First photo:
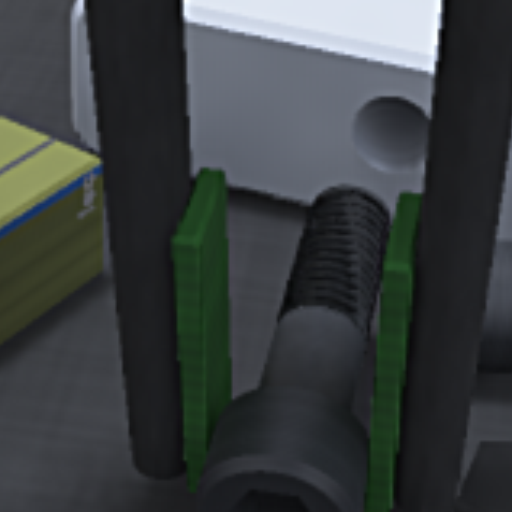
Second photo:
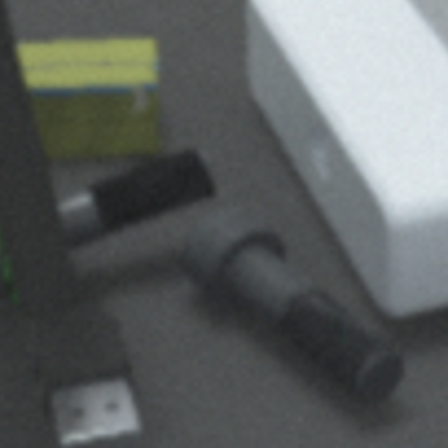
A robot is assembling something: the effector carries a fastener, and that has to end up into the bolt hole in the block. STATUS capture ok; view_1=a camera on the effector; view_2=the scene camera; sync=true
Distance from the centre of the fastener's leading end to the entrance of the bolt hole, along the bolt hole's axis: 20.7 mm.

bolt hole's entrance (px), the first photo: (392, 135)
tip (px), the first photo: (350, 218)
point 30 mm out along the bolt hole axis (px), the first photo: (332, 260)
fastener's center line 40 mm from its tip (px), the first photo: (285, 474)
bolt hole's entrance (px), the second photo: (318, 148)
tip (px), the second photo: (205, 171)
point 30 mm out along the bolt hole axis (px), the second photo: (153, 182)
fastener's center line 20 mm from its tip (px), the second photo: (97, 210)
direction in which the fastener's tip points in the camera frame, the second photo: [0.91, -0.34, 0.24]
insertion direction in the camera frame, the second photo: [0.95, -0.20, 0.23]
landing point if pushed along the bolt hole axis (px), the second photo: (318, 148)
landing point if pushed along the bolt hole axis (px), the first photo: (390, 135)
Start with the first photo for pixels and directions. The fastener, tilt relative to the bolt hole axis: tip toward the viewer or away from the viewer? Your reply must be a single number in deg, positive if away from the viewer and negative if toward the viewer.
-5
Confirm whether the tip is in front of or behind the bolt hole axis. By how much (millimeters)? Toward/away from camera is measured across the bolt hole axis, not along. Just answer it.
0 mm
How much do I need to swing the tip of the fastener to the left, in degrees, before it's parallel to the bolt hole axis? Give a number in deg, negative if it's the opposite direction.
-7
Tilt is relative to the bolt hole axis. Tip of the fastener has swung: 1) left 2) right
1
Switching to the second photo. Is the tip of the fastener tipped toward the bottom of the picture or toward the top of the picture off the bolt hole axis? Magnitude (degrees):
up, 9 degrees
